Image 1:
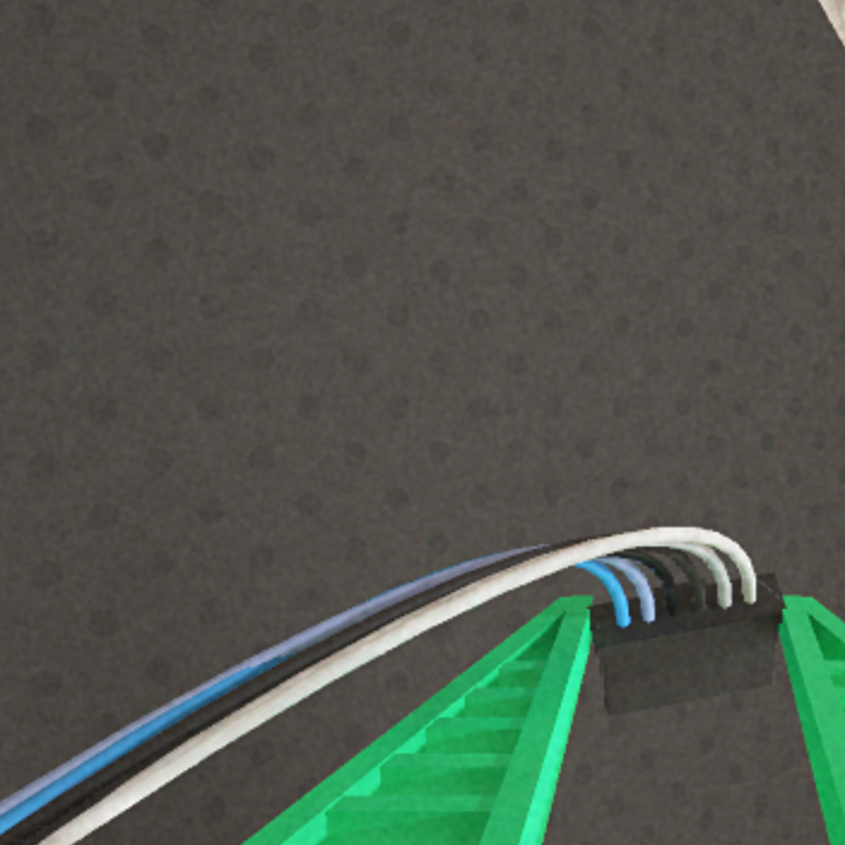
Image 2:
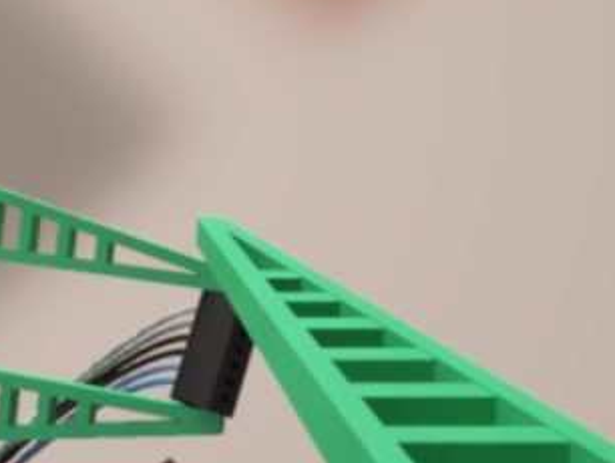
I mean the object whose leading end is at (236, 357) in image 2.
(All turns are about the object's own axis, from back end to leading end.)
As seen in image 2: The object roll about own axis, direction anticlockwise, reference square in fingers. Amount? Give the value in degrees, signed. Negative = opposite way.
-12.7
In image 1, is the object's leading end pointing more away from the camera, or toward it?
away
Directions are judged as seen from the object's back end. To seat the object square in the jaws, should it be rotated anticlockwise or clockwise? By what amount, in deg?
clockwise, 12.7°
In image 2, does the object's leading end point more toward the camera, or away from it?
toward
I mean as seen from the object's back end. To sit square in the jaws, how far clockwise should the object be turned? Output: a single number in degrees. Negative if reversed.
12.7
